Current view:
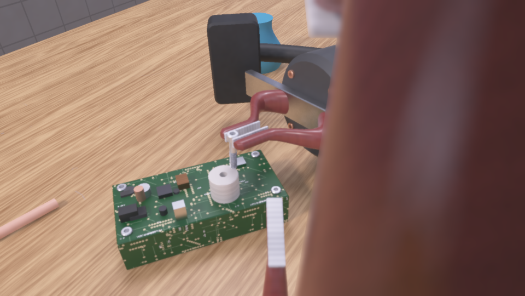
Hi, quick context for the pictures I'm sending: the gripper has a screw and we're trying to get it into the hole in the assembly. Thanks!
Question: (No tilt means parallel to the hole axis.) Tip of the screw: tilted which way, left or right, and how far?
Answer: 3° to the left

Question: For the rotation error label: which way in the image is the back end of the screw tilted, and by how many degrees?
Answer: Right, 3°

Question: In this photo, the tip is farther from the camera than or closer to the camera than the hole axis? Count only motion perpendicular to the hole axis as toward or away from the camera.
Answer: farther

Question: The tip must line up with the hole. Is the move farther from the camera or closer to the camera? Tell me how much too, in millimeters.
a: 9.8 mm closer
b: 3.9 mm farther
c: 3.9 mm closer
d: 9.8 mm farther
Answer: c

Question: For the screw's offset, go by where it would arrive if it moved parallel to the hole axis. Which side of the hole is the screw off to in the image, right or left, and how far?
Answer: Right, 5.8 mm
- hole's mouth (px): (223, 174)
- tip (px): (233, 166)
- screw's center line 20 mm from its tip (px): (232, 136)
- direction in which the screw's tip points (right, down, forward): [-0.02, 0.80, 0.60]
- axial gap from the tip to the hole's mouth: 1.3 mm
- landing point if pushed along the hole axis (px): (233, 168)
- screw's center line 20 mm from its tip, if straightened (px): (230, 136)
